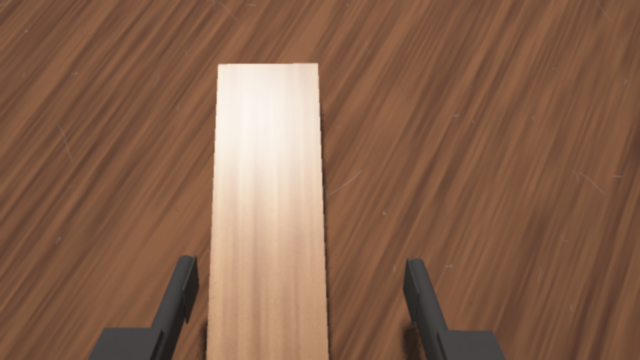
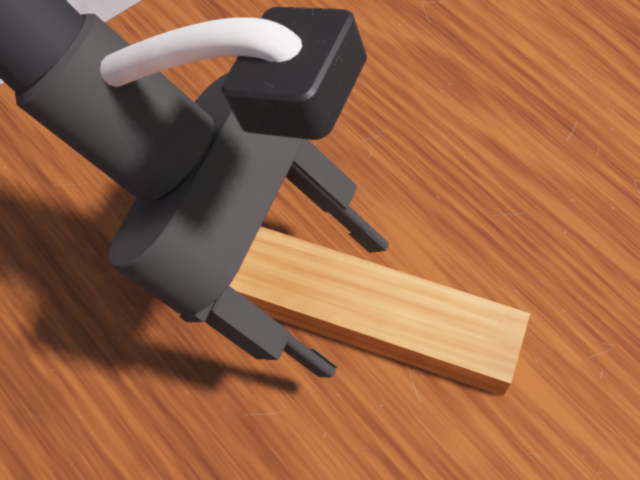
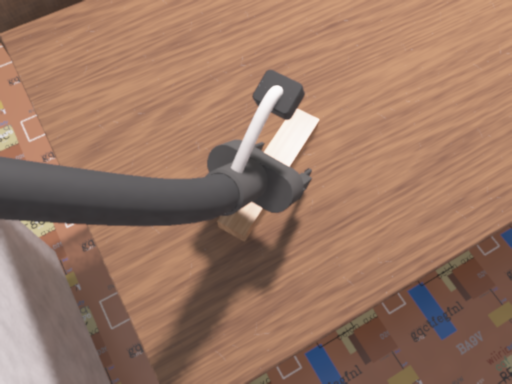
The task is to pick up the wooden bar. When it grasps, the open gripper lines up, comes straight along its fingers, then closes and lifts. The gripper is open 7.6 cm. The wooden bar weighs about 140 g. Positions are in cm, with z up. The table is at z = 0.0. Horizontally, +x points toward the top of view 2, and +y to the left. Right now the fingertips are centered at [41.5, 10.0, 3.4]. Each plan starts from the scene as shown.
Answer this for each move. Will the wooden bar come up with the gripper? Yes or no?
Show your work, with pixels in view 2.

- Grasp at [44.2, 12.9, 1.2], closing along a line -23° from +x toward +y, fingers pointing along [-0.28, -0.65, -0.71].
Open fingertips: [276, 334] and [327, 229]
Their height above the table: 1.2 cm
Way in: clear.
The fingers overlap it by 2.3 cm from their tips.
Width at the pads: 4.5 cm
Once gripped, the pads press on it head-on.
Weight: about 140 g
Center of mass: [332, 293]
The pads can hold that.
Answer: Yes

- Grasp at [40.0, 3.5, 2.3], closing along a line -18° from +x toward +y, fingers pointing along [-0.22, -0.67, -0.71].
Open fingertips: [451, 400] and [483, 281]
Their height above the table: 2.3 cm
Way in: clear.
The fingers overlap it by 0.8 cm from their tips.
Width at the pads: 4.4 cm
Once gripped, the pads press on it about 5° from head-on.
Weight: about 140 g
Center of mass: [332, 293]
The pads can hold that.
Answer: Yes

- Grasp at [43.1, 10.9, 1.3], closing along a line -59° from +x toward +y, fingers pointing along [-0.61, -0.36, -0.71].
Open fingertips: [281, 327] and [390, 267]
Their height above the table: 1.3 cm
Way in: a finger hits the wooden bar at [262, 292].
Answer: No

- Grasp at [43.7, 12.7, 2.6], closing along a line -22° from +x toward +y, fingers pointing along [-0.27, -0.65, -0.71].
Open fingertips: [280, 334] and [330, 225]
Their height above the table: 2.6 cm
Way in: clear.
The fingers overlap it by 0.3 cm from their tips.
Width at the pads: 4.4 cm
Once gripped, the pads press on it head-on.
Weight: about 140 g
Center of mass: [332, 293]
The pads can hold that.
Answer: Yes

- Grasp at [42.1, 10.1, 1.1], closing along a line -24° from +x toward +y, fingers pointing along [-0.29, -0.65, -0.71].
Open fingertips: [324, 368] and [374, 260]
Their height above the table: 1.1 cm
Way in: clear.
The fingers overlap it by 2.4 cm from their tips.
Width at the pads: 4.4 cm
Once gripped, the pads press on it head-on.
Weight: about 140 g
Center of mass: [332, 293]
The pads can hold that.
Answer: Yes

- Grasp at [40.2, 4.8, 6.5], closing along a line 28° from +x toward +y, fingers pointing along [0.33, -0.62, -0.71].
Open fingertips: [418, 249] and [495, 366]
Their height above the table: 6.5 cm
Way in: clear.
Between the pads: nothing. They close 5.2 cm to the side of it.
Answer: No

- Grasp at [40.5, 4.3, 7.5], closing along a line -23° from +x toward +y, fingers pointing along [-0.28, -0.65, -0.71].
Open fingertips: [442, 357] and [490, 234]
Their height above the table: 7.5 cm
Way in: clear.
Between the pads: nothing. They close 6.6 cm to the side of it.
Answer: No

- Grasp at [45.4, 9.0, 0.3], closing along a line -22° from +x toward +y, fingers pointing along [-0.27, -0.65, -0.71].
Open fingertips: [344, 321] and [387, 218]
Their height above the table: 0.3 cm
Way in: a finger hits the wooden bar at [296, 290].
Answer: No
